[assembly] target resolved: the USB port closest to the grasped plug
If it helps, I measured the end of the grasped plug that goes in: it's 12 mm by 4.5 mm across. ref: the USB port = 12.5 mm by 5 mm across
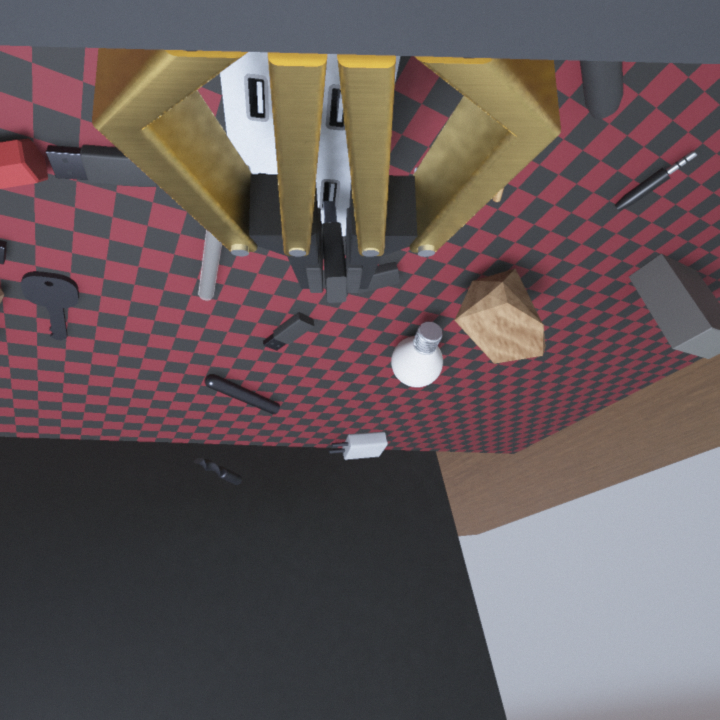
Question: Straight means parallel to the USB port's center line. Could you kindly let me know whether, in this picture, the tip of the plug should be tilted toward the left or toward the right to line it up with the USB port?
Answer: The tip should be tilted toward the right.
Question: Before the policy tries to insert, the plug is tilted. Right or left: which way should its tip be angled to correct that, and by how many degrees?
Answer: Right, 4 degrees
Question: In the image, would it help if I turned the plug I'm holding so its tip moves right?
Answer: Yes
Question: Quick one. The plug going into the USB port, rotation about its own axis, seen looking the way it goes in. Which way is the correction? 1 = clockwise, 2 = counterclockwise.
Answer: 1
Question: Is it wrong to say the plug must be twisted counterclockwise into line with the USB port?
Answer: Yes
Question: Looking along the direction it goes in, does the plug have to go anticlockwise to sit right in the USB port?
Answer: No
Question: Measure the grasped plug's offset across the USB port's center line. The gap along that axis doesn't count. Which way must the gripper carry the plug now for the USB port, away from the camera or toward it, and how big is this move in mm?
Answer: Toward the camera, 1 mm.
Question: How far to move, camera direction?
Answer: 1 mm toward the camera.
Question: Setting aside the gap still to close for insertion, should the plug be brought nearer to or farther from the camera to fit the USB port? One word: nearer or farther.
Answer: nearer
